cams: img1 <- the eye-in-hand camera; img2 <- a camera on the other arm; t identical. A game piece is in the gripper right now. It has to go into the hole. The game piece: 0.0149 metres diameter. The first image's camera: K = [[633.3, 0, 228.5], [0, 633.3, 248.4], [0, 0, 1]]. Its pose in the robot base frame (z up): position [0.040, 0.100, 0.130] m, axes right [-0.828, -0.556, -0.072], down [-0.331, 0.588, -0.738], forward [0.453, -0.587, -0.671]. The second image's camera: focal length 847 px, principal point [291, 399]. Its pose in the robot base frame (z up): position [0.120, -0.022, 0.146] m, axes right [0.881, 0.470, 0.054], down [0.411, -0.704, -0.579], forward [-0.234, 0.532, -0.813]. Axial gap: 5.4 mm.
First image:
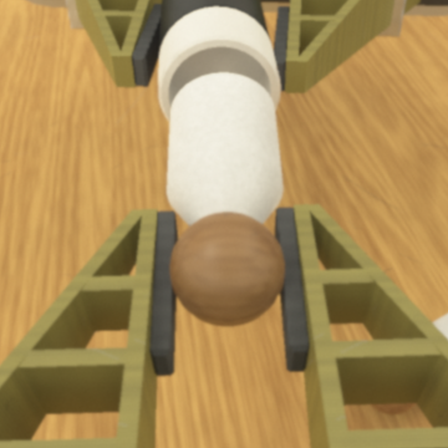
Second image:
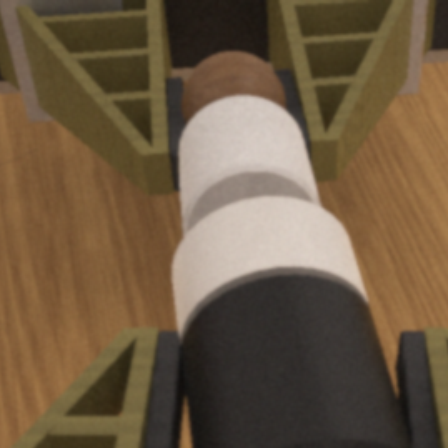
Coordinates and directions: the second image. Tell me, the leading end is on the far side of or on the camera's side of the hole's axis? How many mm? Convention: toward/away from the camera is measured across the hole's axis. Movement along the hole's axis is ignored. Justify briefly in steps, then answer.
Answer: The second image: leading end at [253, 230], hole at [262, 266]
The first image: leading end at [222, 114], hole at [219, 94]
Let g be the gap along the axis, d the offset away from the second image's camera, and s the offset to the right in the second image
s ≈ -0.1 mm
In the second image it looks 3.9 mm out along the axis: 0.7 g - 0.72 d = 3.9
In the first image it looks 2.7 mm out along the axis: 0.51 g + 0.85 d - 0.15 s = 2.7
Solving: g = 5.5 mm, d = -0.1 mm
Final answer: 0.1 mm to the camera's side
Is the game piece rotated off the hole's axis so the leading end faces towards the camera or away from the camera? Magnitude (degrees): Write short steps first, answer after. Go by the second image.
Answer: Leading end at [253, 230]
30 mm back along its center line: [232, 99]
If it were straight, that would be at [221, 71]
The difference has a component of 27.7 px away from the camera
At about 7.04 px/mm, that's 27.7 / 7.04 = 3.9 mm
Its tail end leans asin(3.9 / 30) = 7° that way, so its leading end points towards the camera
Final answer: 7° towards
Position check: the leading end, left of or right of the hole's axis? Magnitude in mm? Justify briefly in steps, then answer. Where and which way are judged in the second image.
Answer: Leading end at [253, 230], hole at [262, 266]
Gap along the axis ≈ 5.4 mm
Pushed straight in, it lands at [261, 265]
Its miss has a component of 1.0 px left
Scale that way ≈ 9.87 px/mm
Offset = 1.0 / 9.87 = 0.1 mm
Final answer: 0.1 mm left
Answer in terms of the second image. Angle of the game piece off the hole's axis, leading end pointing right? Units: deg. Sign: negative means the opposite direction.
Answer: -1
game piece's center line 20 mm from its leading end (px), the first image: [225, 219]
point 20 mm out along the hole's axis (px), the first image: [228, 177]
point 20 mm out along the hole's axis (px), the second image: [237, 146]
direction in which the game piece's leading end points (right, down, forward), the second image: [0.12, 0.71, -0.70]
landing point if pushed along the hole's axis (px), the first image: [220, 94]
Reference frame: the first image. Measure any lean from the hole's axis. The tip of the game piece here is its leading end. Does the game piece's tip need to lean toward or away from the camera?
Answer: It needs to lean away from the camera.
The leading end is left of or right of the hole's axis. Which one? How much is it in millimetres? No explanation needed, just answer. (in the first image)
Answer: 0.1 mm right
